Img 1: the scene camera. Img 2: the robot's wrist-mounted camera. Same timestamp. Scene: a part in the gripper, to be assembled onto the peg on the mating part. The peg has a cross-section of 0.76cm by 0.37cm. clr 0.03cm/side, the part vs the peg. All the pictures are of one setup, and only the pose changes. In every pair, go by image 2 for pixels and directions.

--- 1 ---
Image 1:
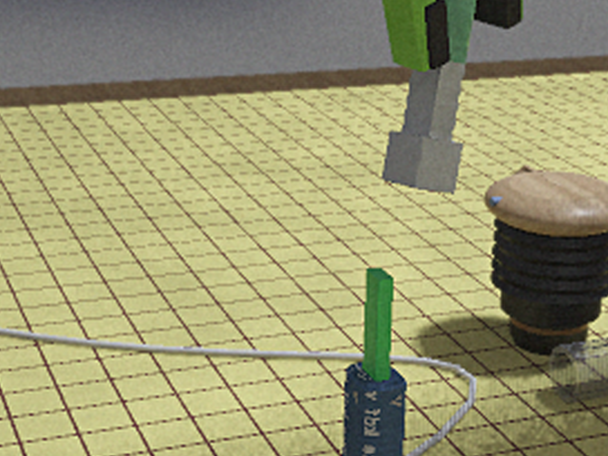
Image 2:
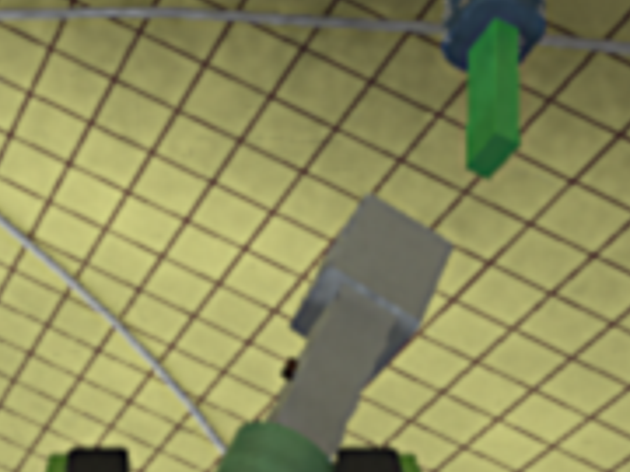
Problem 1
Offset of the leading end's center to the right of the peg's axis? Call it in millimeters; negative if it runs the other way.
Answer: -12
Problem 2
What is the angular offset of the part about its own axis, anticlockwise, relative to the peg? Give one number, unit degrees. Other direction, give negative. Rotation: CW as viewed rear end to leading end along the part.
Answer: 5.6
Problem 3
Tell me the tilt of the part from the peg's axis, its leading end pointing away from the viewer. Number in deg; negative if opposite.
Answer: -2.5
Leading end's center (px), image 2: [387, 248]

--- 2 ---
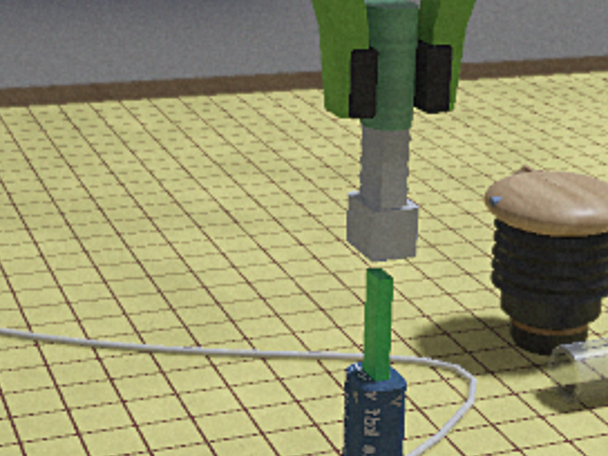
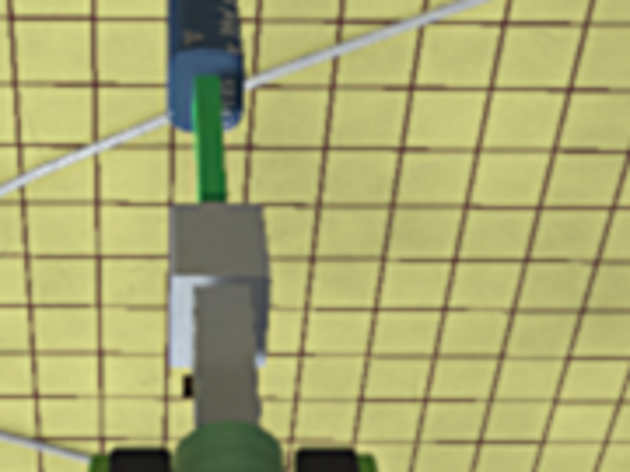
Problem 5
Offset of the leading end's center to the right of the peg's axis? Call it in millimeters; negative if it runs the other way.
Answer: 0
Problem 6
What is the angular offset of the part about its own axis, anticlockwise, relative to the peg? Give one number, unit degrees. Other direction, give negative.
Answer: 0.0
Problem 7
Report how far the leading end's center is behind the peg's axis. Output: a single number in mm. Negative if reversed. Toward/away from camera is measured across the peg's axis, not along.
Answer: 0
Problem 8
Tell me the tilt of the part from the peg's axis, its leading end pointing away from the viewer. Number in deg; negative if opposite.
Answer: 0.0
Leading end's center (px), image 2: [215, 247]

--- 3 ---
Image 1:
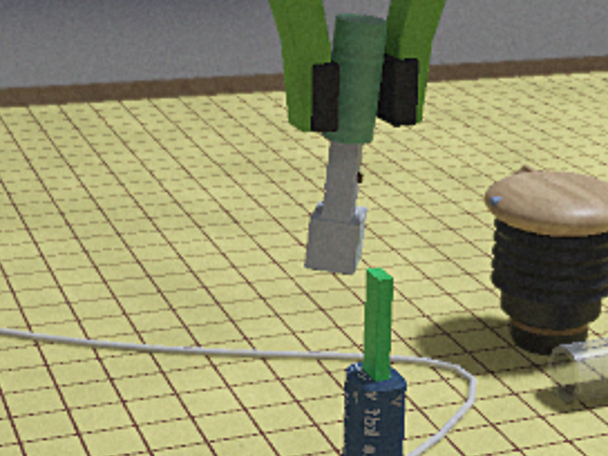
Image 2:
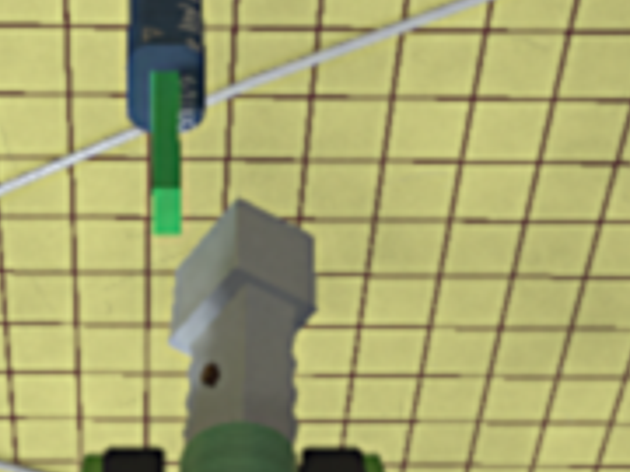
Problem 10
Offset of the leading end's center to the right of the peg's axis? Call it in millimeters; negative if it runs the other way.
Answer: 9
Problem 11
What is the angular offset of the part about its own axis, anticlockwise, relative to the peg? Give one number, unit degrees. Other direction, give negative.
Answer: -30.2
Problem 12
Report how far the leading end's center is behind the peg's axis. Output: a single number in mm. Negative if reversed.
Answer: 5
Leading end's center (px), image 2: [243, 253]
